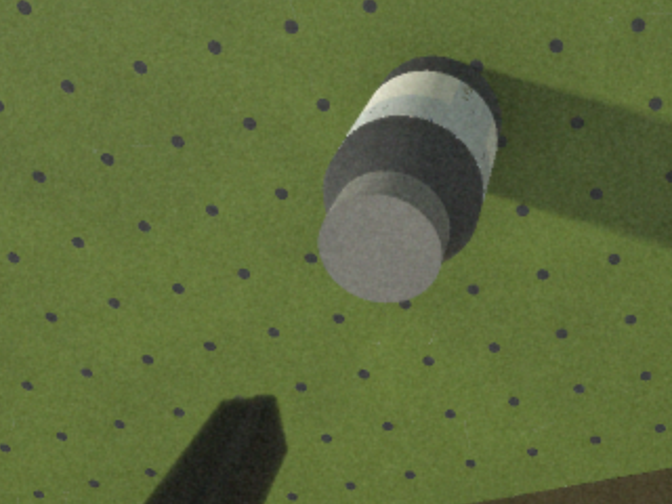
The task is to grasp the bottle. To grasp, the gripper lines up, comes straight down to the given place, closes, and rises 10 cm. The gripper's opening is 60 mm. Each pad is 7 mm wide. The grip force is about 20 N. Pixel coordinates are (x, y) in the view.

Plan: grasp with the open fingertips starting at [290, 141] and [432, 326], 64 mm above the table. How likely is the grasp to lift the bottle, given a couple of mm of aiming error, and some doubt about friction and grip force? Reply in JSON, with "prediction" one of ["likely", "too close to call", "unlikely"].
{"prediction": "too close to call"}
